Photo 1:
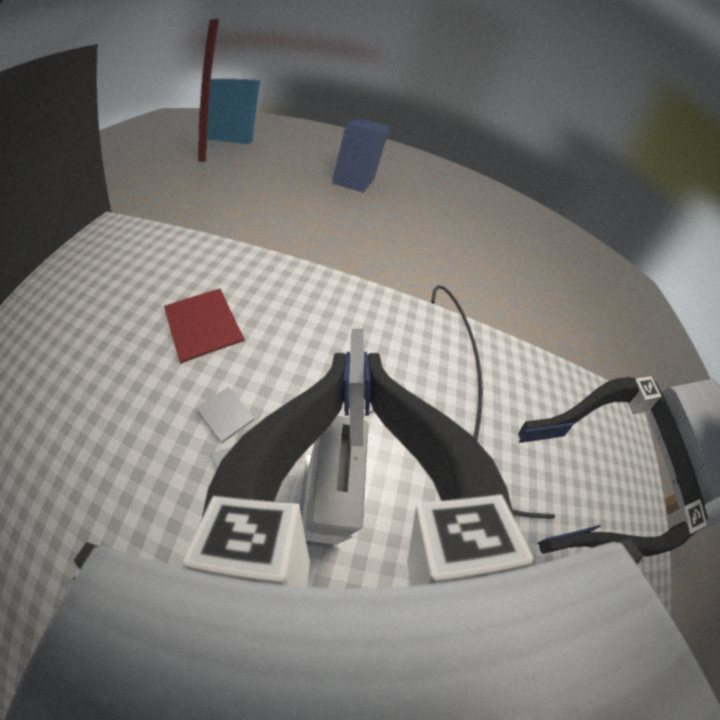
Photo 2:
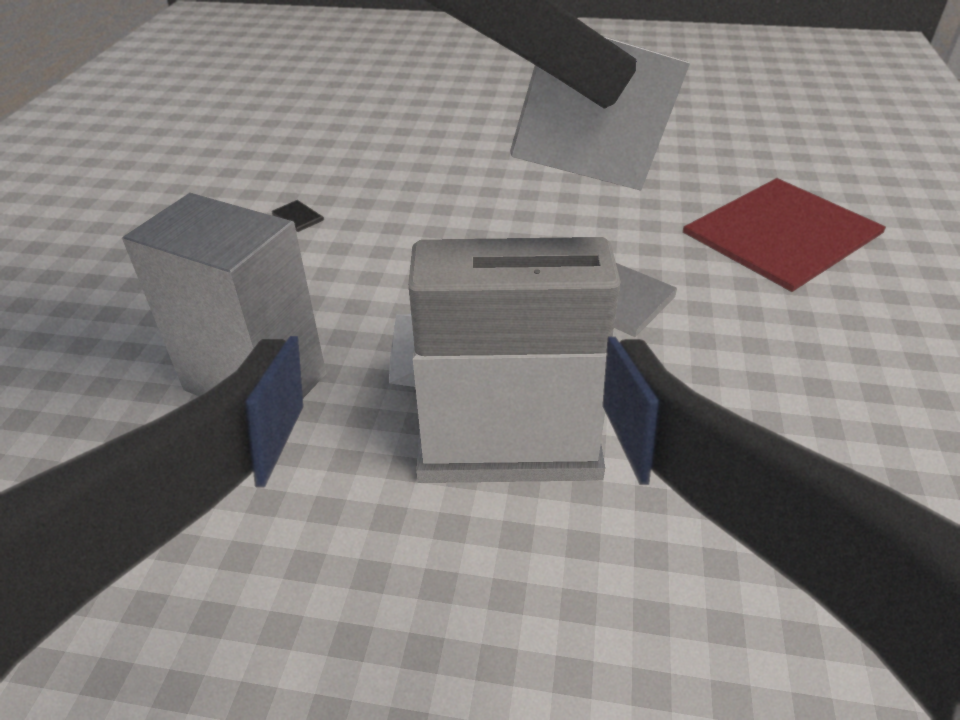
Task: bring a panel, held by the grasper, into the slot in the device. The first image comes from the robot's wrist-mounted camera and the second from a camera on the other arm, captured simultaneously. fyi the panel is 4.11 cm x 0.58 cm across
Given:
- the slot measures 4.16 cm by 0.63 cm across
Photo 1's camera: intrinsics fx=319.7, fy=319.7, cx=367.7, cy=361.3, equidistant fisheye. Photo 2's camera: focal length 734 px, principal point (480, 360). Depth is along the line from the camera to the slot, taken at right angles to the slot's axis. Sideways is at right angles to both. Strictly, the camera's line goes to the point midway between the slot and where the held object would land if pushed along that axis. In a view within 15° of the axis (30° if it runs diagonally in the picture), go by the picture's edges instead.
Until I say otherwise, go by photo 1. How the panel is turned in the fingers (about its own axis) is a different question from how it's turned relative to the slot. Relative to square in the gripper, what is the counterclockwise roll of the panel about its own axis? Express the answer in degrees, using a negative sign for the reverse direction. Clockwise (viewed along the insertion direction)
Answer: -1

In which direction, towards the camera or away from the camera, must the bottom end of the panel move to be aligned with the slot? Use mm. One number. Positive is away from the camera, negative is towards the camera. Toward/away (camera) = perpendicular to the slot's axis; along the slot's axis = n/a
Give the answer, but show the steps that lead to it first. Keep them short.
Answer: Photo 1: leading end at (357, 414), slot at (344, 456)
Photo 2: leading end at (575, 171), slot at (535, 261)
Let g be the gap along the axis, d the offset away from photo 1's camera, and s the offset to the right in photo 1
s ≈ -4.4 mm
In photo 1 it looks 21.3 mm out along the axis: 0.39 g + 0.92 d + 0.03 s = 21.3
In photo 2 it looks 27.1 mm out along the axis: 0.82 g - 0.15 d - 0.55 s = 27.1
Solving: g = 31.9 mm, d = 9.8 mm
Answer: -9.8

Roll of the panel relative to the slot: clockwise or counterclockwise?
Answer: counterclockwise

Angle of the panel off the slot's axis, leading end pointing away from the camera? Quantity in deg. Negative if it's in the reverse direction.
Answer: -11

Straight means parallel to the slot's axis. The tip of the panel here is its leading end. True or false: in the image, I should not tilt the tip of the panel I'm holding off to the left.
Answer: False
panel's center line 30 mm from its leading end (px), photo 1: (357, 366)
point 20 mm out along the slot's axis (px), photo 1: (352, 443)
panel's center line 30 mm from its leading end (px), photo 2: (610, 68)
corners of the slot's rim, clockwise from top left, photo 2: (472, 256), (597, 254), (600, 265), (472, 267)
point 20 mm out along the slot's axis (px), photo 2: (538, 208)
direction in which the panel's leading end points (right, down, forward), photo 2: [-0.26, 0.85, 0.46]
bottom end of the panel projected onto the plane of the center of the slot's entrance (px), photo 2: (568, 259)
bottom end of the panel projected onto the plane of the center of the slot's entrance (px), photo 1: (345, 439)

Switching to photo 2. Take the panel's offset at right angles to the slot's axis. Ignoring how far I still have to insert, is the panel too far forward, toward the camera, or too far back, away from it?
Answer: It's too far back.
